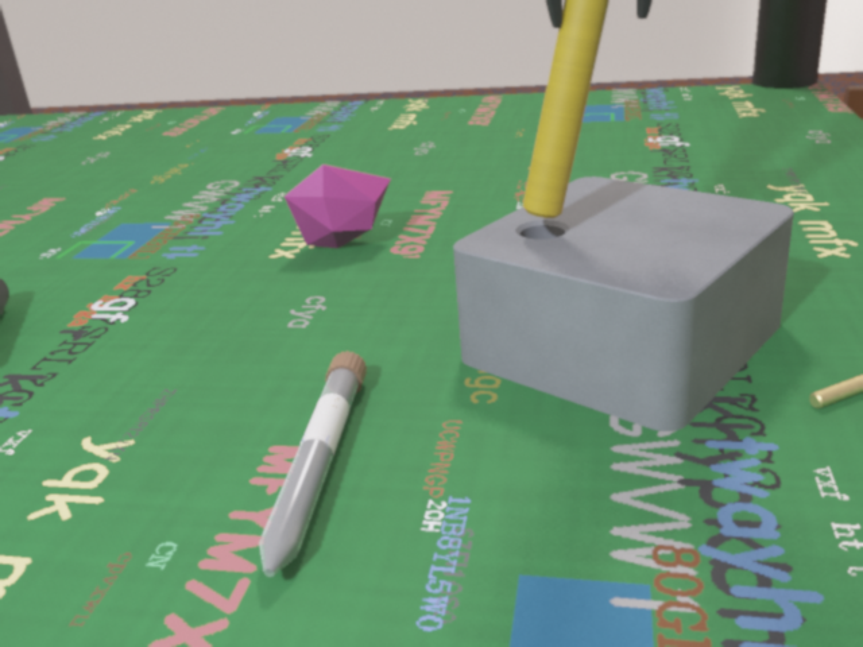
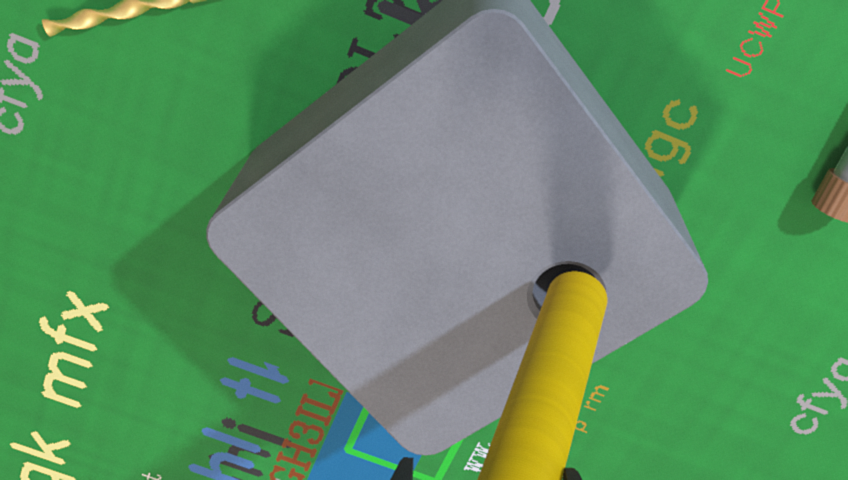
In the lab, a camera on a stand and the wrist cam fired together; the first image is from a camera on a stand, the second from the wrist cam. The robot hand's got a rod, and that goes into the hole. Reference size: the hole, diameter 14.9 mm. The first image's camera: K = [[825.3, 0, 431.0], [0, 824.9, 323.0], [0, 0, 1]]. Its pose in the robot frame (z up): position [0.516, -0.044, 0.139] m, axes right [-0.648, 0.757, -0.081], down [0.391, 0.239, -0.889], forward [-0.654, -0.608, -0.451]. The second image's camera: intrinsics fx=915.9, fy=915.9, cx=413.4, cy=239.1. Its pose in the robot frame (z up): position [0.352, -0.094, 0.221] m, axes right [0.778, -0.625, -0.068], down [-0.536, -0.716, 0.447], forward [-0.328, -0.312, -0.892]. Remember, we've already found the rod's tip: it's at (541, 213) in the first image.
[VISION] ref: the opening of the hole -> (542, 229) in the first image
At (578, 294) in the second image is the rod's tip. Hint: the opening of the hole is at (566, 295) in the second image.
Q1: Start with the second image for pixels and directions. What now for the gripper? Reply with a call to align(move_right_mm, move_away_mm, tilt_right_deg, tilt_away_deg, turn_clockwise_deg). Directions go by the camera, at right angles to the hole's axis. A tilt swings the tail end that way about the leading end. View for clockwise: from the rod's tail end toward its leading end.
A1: align(-2.6, 4.1, 14, 2, 0)
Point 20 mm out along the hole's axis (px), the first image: (541, 169)
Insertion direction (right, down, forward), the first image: [0.08, 0.89, 0.45]
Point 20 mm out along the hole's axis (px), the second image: (574, 345)
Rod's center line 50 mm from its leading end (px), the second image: (531, 443)
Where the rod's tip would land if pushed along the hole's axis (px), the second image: (575, 278)
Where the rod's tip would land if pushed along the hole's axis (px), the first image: (541, 234)
